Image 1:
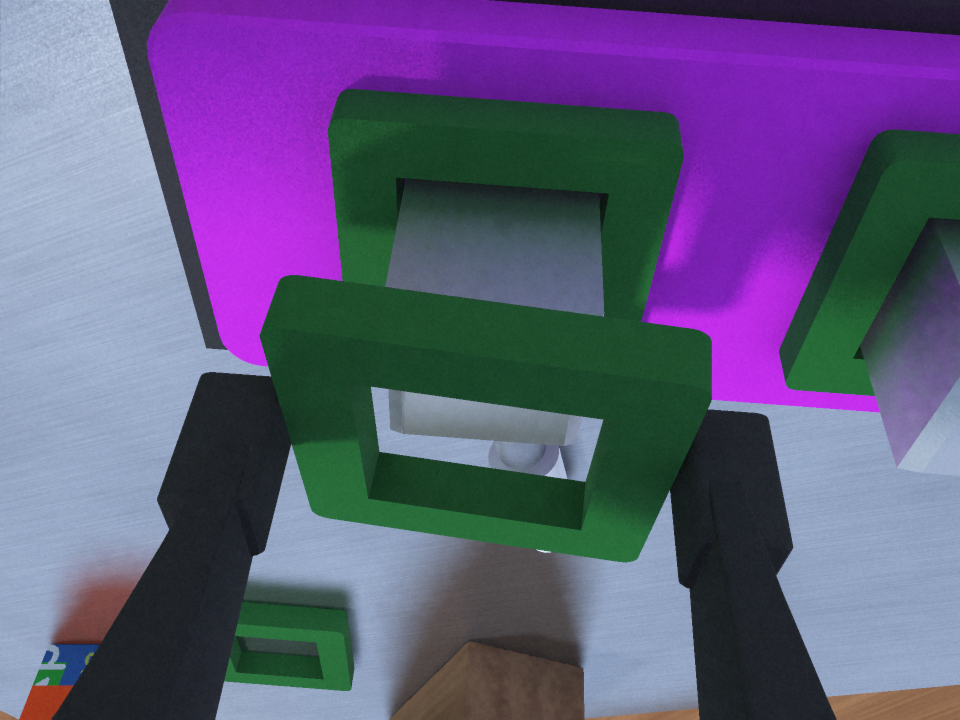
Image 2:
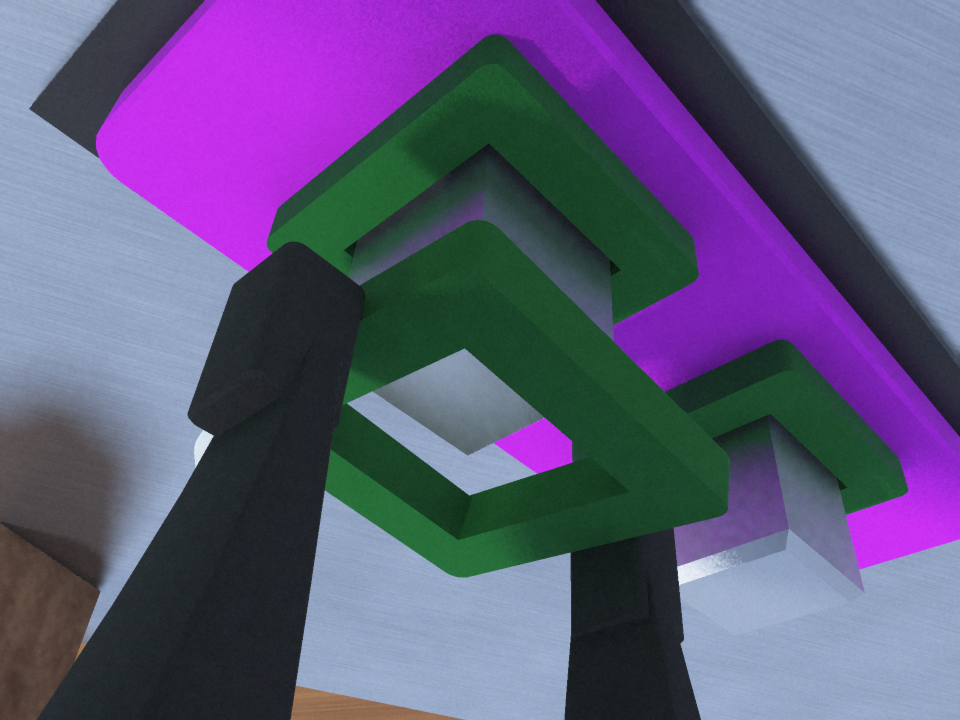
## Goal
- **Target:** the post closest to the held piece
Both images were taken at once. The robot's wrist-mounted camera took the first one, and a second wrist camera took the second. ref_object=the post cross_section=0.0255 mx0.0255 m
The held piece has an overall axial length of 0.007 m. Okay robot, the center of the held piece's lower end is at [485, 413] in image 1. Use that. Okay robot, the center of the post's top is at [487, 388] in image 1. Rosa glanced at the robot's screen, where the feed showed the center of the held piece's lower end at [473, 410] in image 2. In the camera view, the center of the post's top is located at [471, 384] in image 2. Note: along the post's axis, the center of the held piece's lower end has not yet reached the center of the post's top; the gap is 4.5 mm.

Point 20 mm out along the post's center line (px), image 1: [477, 529]
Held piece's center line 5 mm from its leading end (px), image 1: [479, 449]
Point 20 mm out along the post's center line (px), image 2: [458, 525]
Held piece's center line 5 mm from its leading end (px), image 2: [464, 444]
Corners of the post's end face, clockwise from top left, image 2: [348, 375], [475, 297], [593, 393], [467, 455]
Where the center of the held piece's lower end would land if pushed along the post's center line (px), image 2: [476, 381]
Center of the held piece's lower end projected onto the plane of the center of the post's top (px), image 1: [487, 384]
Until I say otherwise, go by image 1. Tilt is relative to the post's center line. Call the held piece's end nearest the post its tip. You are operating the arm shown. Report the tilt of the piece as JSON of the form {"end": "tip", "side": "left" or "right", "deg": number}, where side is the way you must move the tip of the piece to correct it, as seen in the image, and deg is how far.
{"end": "tip", "side": "left", "deg": 5}
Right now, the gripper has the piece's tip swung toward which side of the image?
Right
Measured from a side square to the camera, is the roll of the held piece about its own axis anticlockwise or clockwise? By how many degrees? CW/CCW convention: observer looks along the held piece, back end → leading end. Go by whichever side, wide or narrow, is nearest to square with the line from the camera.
Anticlockwise, 3°
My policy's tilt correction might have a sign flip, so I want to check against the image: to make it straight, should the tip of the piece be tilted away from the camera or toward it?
The tip should be tilted away from the camera.
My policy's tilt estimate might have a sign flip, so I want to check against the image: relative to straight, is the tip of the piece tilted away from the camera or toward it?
The tip is tilted toward the camera.
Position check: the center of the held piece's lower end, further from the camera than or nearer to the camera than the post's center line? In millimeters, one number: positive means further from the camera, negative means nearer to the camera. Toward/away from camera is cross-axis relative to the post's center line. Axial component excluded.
-0.8
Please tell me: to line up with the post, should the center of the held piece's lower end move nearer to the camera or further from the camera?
Further
